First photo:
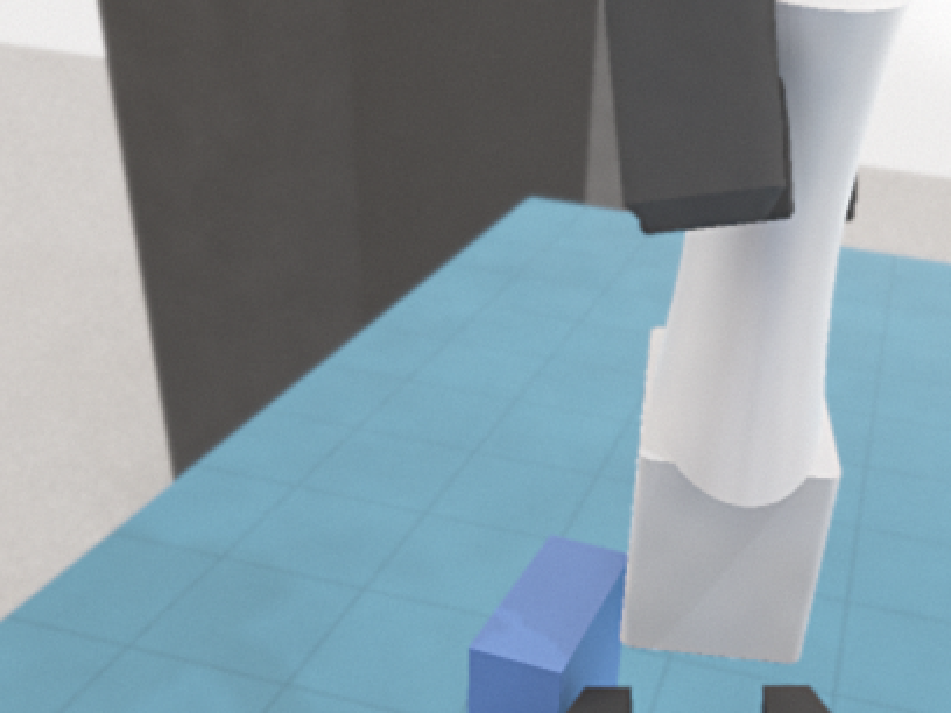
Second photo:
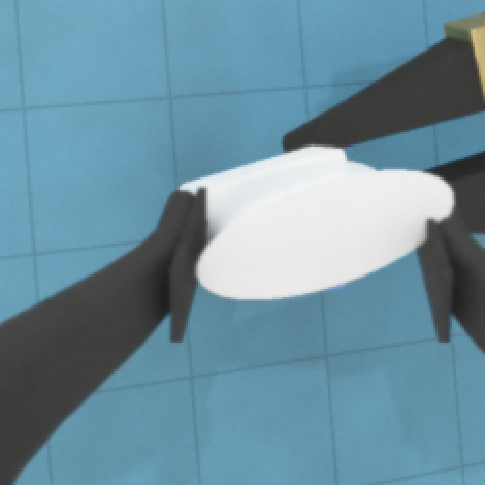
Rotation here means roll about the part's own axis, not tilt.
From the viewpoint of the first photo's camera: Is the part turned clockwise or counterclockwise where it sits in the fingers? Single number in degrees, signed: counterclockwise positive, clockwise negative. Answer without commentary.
16
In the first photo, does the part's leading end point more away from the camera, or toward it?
Away
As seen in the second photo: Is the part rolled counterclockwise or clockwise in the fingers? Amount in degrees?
Counterclockwise, 16°
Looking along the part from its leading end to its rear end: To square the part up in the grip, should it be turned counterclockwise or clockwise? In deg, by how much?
Counterclockwise, 16°
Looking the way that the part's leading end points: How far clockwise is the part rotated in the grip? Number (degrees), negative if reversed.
-16
